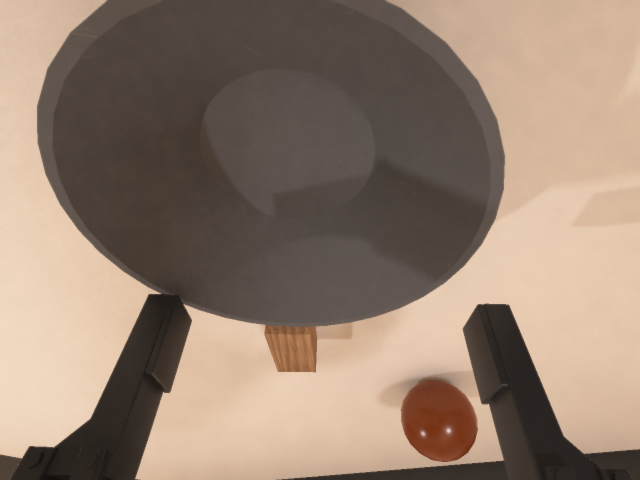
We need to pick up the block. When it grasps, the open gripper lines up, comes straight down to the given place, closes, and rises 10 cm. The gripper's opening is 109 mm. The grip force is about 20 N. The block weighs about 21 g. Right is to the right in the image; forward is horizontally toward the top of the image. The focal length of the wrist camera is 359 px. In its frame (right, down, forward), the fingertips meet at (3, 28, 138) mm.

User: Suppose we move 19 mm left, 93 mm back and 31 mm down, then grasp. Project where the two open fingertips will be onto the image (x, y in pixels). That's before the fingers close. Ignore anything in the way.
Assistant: (210, 340) and (380, 345)

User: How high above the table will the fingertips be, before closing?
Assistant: 16 mm

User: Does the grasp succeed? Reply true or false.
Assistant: true

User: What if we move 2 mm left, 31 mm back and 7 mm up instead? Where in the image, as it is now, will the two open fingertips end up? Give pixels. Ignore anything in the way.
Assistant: (196, 358) and (445, 367)

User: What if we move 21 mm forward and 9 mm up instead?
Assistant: (160, 298) and (496, 308)
